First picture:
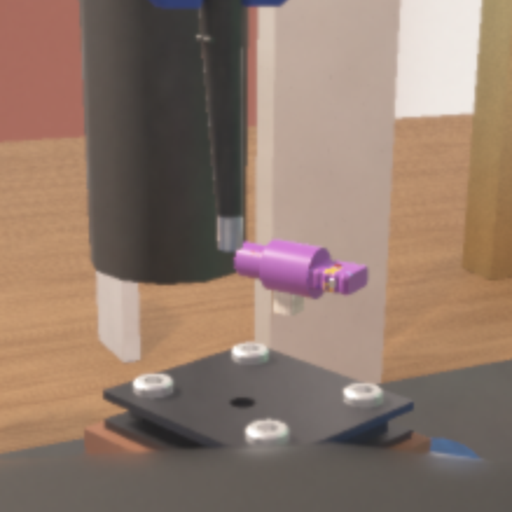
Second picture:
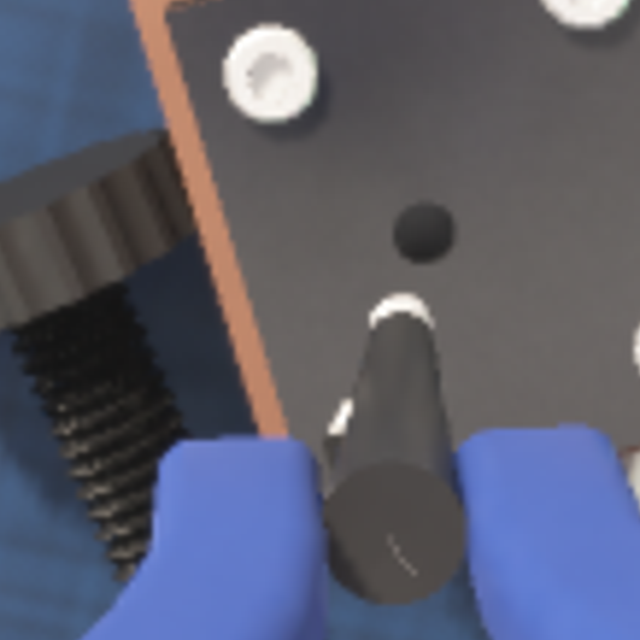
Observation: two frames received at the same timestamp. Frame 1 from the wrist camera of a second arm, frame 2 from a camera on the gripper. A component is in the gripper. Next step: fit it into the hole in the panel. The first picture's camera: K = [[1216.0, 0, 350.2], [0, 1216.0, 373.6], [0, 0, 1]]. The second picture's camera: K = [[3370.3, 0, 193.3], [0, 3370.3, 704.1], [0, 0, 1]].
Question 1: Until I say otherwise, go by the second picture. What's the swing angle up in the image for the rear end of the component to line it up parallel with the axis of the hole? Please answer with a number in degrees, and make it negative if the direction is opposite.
0

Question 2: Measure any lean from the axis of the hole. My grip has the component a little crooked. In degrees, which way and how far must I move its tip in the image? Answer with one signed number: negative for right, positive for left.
3°

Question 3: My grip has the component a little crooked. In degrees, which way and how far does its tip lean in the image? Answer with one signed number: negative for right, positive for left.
-3°

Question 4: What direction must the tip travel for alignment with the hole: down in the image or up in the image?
up
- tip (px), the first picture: (231, 247)
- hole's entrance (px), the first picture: (242, 402)
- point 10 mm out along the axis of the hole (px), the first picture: (243, 339)
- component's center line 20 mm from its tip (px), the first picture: (224, 104)
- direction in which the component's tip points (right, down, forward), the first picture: [0.00, 0.92, 0.39]
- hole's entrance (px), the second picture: (424, 233)
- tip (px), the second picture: (401, 325)
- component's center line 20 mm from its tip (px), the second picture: (398, 404)
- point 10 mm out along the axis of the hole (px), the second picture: (433, 262)
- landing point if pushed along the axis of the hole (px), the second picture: (385, 248)
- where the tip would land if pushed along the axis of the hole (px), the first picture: (230, 407)

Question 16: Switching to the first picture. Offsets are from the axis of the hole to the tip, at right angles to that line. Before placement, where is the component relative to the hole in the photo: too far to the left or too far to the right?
It's too far to the left.

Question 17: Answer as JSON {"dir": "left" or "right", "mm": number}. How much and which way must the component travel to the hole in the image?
{"dir": "right", "mm": 1.8}
